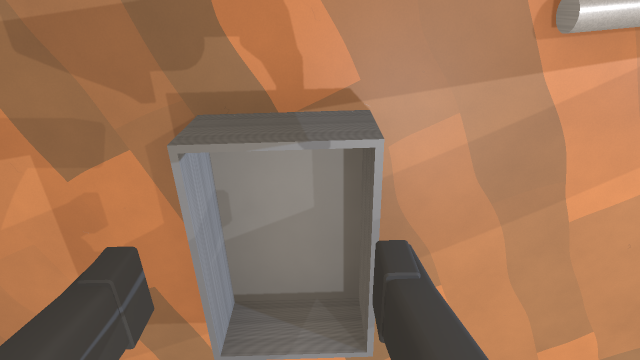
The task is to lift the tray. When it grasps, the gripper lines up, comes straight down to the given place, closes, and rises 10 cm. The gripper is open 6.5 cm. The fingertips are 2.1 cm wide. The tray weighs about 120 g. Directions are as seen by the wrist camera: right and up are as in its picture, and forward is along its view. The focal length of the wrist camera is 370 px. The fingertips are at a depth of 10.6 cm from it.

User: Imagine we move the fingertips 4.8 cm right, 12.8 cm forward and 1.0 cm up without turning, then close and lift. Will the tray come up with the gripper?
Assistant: Yes.
